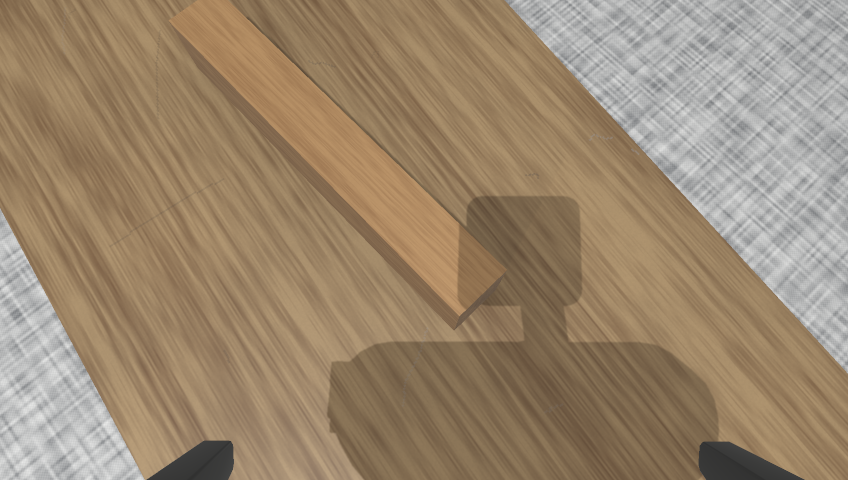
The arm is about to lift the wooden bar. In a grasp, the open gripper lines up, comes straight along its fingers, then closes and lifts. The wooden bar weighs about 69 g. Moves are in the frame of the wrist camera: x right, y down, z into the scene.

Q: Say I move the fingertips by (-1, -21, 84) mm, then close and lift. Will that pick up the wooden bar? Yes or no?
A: No

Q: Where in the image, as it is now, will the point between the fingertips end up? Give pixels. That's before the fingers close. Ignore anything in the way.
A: (447, 308)

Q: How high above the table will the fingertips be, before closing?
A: 17 mm

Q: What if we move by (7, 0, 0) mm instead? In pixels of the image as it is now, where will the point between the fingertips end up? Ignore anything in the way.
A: (502, 454)

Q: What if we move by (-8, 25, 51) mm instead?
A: (426, 474)

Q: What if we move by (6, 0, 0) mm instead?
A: (496, 454)
